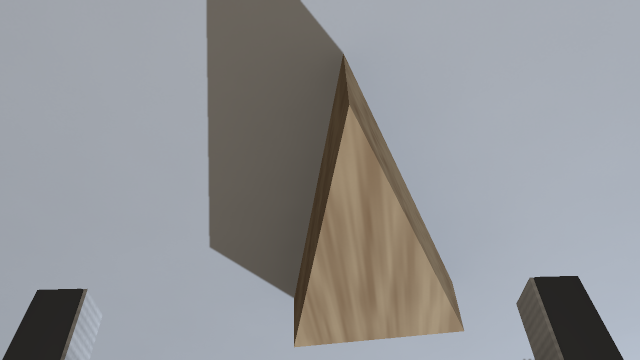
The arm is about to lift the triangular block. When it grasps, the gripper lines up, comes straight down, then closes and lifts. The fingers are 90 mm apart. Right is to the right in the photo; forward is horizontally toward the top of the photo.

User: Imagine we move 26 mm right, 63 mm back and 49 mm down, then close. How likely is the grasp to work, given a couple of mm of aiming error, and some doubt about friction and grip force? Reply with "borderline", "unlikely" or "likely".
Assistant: borderline
